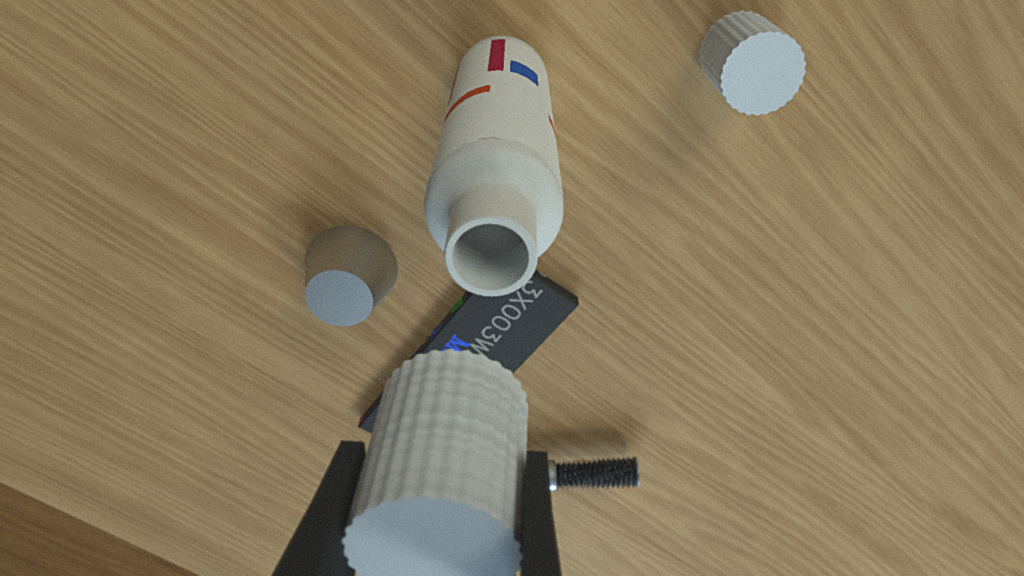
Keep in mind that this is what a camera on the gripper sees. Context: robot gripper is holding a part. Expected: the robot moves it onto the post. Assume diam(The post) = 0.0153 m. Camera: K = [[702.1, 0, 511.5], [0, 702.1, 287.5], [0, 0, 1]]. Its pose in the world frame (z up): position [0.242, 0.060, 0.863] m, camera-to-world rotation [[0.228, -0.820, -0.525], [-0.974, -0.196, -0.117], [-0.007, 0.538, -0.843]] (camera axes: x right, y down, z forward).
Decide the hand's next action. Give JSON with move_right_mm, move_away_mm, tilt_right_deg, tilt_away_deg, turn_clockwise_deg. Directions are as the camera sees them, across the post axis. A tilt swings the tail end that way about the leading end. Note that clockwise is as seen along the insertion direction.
{"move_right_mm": 3.3, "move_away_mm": -10.0, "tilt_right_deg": 2, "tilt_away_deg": -3, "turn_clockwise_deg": 0}
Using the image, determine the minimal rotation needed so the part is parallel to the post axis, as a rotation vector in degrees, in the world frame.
[1, 3, 0]
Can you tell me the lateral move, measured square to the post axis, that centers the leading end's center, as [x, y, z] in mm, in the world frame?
[10.3, -2.0, 0.0]
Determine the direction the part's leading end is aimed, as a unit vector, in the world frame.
[0.05, -0.03, -1.00]
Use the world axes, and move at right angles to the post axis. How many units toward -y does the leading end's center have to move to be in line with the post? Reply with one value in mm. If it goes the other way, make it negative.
+2.0
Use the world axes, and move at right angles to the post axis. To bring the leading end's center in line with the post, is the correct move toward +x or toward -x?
+x
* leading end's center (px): [455, 404]
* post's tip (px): [490, 257]
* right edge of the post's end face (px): [537, 262]
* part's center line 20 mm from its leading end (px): [436, 525]
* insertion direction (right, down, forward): [0.01, -0.54, 0.84]
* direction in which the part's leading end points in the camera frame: [0.04, -0.58, 0.82]
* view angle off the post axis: 30.1 degrees
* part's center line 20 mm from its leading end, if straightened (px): [442, 520]
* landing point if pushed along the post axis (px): [466, 306]
